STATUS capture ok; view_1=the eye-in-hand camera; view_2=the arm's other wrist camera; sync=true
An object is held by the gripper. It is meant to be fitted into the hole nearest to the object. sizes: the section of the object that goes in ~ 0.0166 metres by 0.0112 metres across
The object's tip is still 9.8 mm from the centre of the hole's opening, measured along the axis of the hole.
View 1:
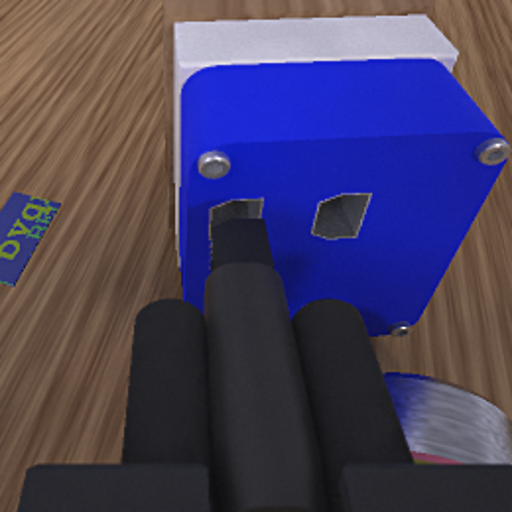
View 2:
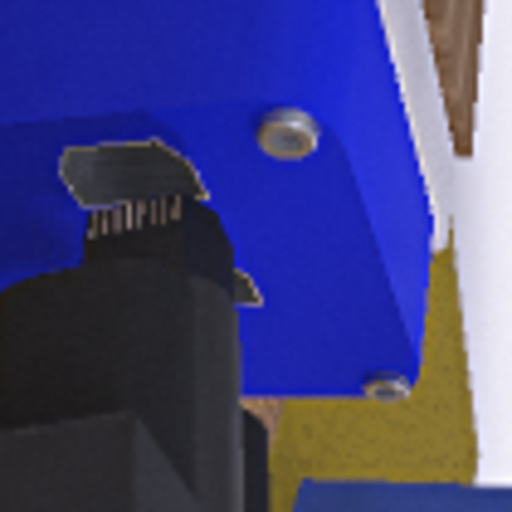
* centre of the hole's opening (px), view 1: (234, 223)
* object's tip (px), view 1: (235, 246)
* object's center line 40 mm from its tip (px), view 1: (263, 466)
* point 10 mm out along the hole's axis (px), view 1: (241, 261)
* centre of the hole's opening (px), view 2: (127, 174)
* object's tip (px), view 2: (151, 231)
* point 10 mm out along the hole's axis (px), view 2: (112, 242)
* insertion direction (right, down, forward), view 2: [0.19, -0.89, 0.40]
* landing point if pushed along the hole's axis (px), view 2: (165, 163)
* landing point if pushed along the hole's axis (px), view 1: (229, 208)
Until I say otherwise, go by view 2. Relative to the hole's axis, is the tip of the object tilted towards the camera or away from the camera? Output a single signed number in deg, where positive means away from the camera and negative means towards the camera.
8.4
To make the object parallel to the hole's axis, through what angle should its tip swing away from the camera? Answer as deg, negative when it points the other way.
-8.4
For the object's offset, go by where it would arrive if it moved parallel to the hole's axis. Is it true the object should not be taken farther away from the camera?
No
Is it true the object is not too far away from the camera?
Yes
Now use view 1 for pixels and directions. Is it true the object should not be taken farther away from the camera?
No
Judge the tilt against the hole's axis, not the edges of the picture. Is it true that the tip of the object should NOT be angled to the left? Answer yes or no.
no
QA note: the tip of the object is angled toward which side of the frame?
Right
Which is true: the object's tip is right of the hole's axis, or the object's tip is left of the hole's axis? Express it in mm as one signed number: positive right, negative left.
-1
